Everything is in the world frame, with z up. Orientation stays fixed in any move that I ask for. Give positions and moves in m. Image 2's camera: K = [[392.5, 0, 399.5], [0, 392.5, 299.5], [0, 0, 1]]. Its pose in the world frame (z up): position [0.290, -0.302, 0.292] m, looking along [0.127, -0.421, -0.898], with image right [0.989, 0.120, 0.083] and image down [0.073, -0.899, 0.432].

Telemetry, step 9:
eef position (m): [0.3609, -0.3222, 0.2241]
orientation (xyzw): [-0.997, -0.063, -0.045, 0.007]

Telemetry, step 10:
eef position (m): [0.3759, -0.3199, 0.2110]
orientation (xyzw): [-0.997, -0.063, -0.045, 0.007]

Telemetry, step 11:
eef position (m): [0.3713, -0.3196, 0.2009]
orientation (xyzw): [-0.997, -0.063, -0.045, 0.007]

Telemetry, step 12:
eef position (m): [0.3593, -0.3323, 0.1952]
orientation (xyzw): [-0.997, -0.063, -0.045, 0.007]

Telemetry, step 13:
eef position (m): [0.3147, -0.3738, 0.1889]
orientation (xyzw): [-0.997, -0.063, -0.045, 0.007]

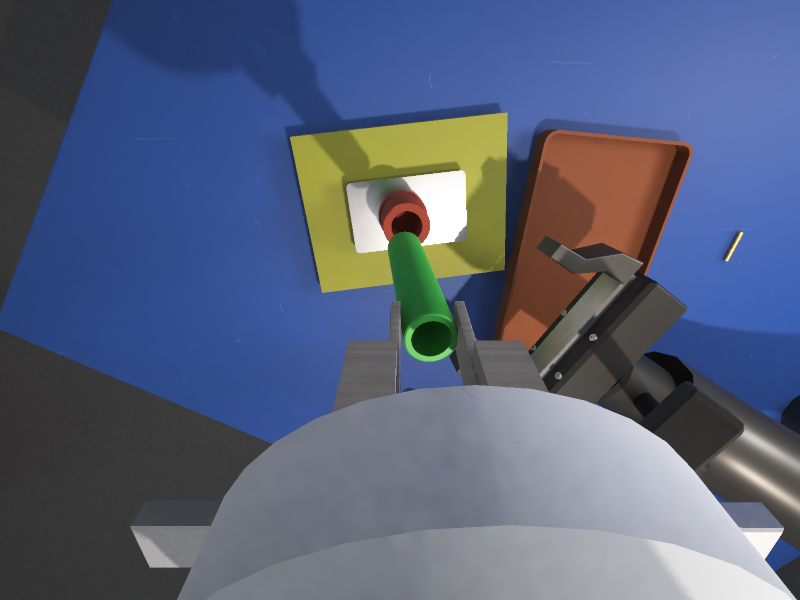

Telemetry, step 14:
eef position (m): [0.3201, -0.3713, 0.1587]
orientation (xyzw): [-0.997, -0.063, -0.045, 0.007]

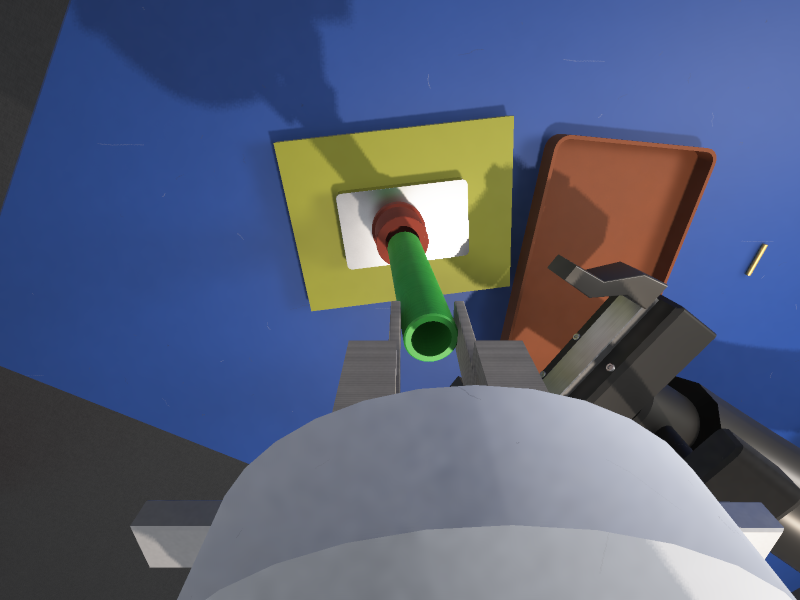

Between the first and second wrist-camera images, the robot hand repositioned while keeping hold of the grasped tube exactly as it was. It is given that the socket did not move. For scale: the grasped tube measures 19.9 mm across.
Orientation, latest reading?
[-0.997, -0.063, -0.045, 0.007]
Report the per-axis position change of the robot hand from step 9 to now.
[-0.0408, -0.0491, -0.0654]
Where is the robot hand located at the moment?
[0.3201, -0.3713, 0.1587]
